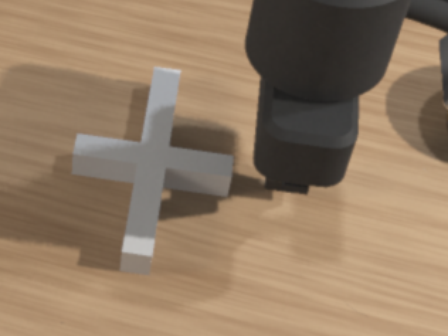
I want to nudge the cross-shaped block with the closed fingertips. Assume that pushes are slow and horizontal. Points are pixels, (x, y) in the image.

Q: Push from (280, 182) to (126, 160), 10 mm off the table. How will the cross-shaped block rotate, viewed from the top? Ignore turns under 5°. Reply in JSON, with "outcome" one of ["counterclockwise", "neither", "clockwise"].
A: {"outcome": "neither"}

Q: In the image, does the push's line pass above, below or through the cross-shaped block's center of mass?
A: Through it
